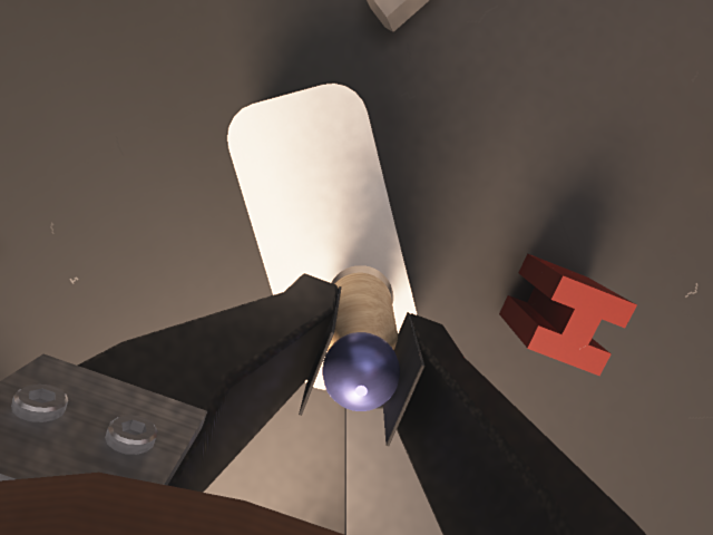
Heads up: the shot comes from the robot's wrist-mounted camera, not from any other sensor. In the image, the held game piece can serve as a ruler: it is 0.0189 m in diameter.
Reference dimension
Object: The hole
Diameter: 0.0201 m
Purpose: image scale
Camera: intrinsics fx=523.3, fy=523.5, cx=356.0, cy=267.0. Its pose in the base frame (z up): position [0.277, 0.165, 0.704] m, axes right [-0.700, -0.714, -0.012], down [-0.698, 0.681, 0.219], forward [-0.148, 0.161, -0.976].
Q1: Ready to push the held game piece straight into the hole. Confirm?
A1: No. Swing the held game piece's rear end 4° towards the camera, pivoting on its leading end. Then guide it straight in.
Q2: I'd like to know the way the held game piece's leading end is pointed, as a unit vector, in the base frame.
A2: [0.06, -0.04, -1.00]
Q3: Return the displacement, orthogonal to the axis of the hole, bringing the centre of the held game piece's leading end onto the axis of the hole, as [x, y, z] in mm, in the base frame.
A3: [0.2, -0.4, 0.0]
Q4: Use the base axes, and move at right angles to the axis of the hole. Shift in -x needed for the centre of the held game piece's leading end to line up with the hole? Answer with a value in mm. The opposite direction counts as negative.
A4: 0
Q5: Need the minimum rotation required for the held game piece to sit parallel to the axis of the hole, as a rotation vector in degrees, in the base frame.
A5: [3, 4, 0]
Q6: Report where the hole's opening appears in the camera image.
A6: x=360, y=298
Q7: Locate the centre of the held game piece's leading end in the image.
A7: x=359, y=302
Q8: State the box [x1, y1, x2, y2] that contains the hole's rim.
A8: [327, 265, 393, 329]
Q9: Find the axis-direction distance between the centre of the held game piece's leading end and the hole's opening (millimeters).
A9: 4
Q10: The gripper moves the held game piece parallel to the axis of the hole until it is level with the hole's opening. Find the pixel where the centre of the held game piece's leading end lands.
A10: x=359, y=299
